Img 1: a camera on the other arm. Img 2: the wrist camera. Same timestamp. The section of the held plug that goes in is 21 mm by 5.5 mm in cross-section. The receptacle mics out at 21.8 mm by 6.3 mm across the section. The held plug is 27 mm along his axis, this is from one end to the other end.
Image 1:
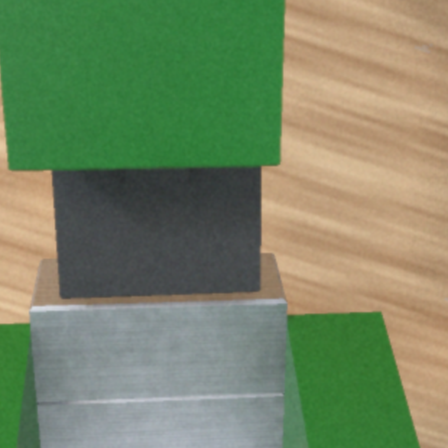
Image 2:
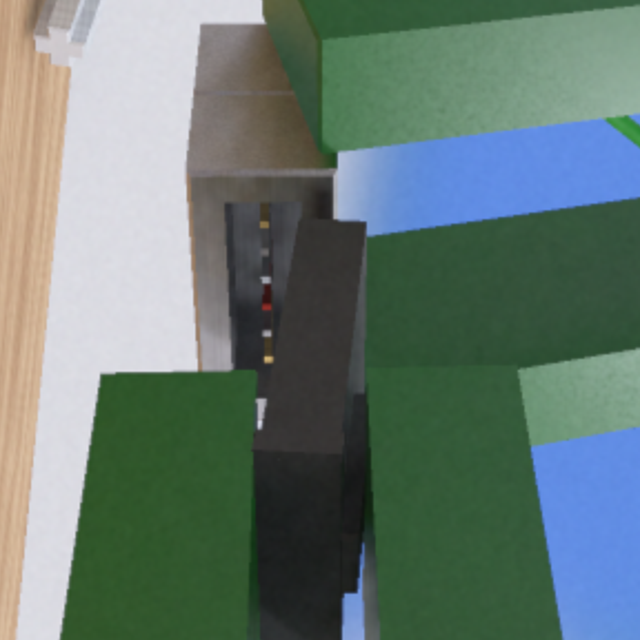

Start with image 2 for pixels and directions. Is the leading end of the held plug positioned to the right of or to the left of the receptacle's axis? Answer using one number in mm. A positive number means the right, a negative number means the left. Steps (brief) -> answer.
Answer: Leading end at (333, 316), receptacle at (265, 305)
Gap along the axis ≈ 1.9 mm
Pushed straight in, it lands at (332, 302)
Its miss has a component of 66.9 px to the right
Scale that way ≈ 11.73 px/mm
Offset = 66.9 / 11.73 = 5.7 mm
Final answer: 5.7
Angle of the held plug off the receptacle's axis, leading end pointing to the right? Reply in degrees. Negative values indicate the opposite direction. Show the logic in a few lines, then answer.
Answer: Leading end at (333, 316)
20 mm back along its center line: (309, 489)
If it were straight, that would be at (337, 488)
The difference has a component of 28.6 px to the left
At about 13.48 px/mm, that's 28.6 / 13.48 = 2.1 mm
Its back end leans asin(2.1 / 20) = 6° that way, so its leading end points to the right
Final answer: 6
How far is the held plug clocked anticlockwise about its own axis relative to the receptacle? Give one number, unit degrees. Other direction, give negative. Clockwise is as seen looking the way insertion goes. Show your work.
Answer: Across its leading end, its midline runs from (300, 314) to (365, 317)
Matched to the receptacle, that would run from (300, 314) to (365, 317)
So it's rolled about 0°
Final answer: 0
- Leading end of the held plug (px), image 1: (161, 286)
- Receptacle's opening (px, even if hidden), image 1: (158, 278)
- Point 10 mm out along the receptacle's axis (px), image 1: (156, 196)
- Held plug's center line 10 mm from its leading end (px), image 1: (158, 197)
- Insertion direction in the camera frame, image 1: [-0.01, 0.91, 0.42]
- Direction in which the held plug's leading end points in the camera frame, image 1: [0.00, 0.95, 0.32]
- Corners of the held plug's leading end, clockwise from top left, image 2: (299, 215), (367, 219), (364, 408), (302, 404)
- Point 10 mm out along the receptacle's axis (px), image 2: (263, 384)
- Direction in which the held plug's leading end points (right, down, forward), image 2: [0.02, -0.58, 0.82]
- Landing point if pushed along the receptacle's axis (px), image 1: (161, 302)
